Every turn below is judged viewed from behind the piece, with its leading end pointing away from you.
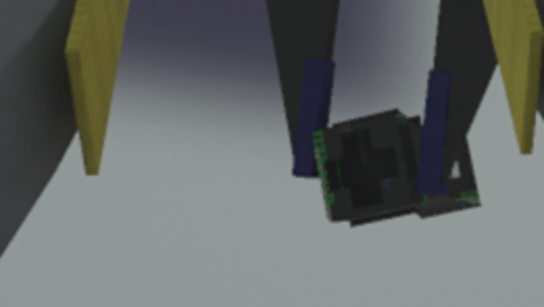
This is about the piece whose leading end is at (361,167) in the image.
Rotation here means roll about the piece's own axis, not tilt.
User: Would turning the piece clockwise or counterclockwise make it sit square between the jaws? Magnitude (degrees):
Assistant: counterclockwise, 19 degrees

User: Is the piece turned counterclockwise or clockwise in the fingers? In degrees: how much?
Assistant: clockwise, 19 degrees
